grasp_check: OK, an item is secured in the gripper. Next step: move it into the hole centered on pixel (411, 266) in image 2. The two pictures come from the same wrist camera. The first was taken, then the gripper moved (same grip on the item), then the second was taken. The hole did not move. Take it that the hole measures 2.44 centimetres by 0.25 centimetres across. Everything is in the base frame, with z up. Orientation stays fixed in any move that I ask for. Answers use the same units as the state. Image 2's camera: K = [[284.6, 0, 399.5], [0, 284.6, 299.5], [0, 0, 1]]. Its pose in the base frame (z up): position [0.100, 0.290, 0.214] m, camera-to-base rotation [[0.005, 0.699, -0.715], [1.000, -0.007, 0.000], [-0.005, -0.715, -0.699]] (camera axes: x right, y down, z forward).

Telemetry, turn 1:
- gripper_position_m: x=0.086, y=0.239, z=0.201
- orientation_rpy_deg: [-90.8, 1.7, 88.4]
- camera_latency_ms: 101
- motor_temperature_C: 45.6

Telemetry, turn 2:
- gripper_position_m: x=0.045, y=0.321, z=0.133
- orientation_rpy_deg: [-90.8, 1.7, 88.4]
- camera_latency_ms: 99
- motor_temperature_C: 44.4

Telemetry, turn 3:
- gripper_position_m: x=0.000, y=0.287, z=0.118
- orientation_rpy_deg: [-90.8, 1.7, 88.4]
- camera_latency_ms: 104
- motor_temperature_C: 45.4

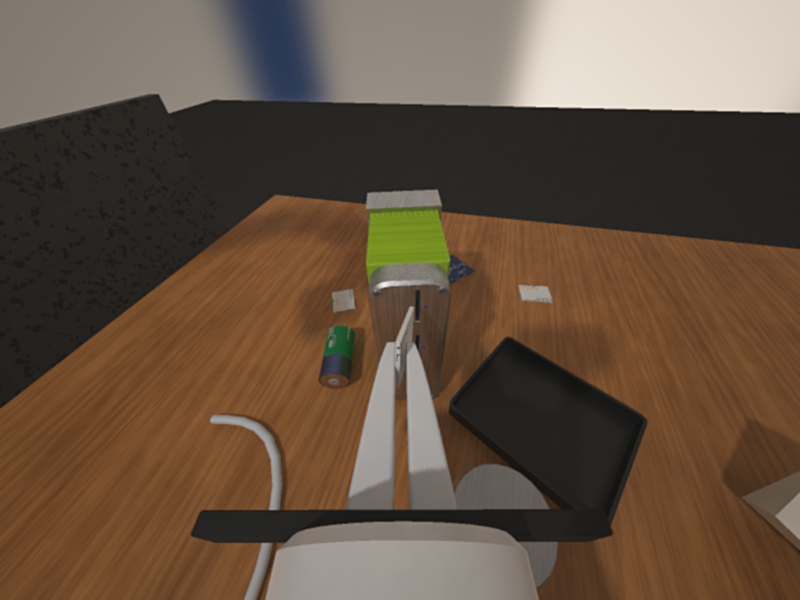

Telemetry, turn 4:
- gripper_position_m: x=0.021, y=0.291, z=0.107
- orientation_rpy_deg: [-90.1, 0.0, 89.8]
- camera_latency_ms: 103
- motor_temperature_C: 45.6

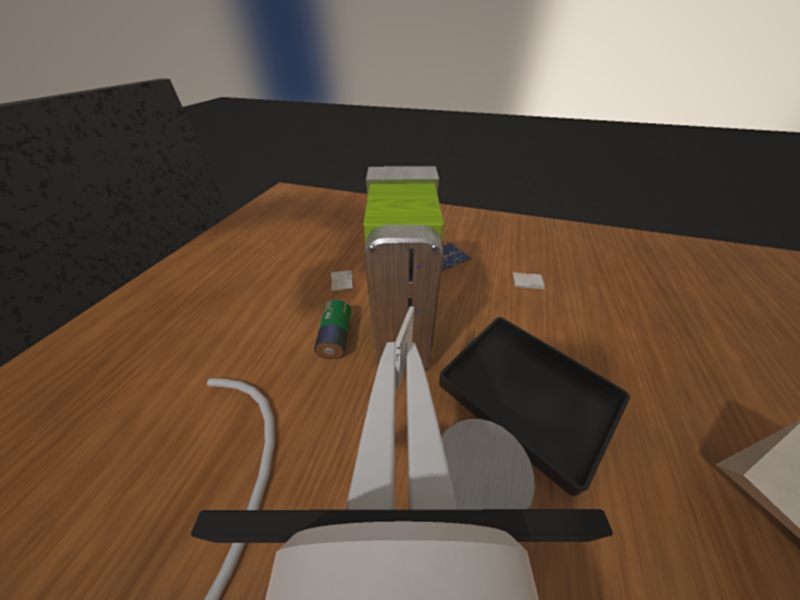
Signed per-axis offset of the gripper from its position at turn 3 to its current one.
x=0.021, y=0.004, z=-0.011
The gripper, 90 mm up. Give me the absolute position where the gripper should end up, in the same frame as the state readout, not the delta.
x=0.021, y=0.291, z=0.197
